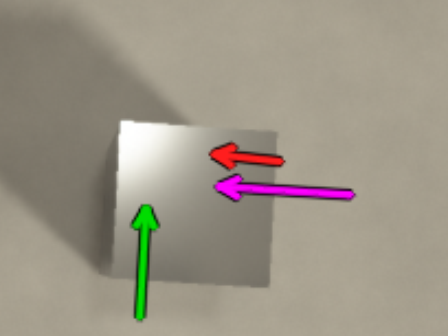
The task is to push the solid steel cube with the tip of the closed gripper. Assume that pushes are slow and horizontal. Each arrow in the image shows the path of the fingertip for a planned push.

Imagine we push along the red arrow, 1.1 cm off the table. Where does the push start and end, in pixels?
From [280, 161] to [214, 154]

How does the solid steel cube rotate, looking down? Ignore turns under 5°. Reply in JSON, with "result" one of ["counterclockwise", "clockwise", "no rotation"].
{"result": "counterclockwise"}
